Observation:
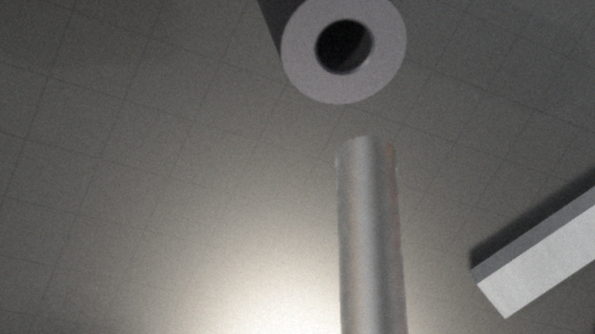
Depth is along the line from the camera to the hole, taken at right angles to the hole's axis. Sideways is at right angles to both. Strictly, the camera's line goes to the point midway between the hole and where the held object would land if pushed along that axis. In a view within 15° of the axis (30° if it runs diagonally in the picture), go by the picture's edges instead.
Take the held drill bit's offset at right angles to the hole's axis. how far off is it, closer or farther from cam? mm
closer, 1.5 mm
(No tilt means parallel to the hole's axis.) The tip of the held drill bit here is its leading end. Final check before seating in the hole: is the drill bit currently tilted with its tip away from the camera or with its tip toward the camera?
It is tilted with its tip 18° toward the camera.
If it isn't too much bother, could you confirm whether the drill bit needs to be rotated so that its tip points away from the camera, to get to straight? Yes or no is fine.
Yes
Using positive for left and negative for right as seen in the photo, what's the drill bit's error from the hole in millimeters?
+3.7 mm
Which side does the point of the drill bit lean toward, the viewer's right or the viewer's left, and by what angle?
The viewer's right, 19°
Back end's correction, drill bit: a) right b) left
a
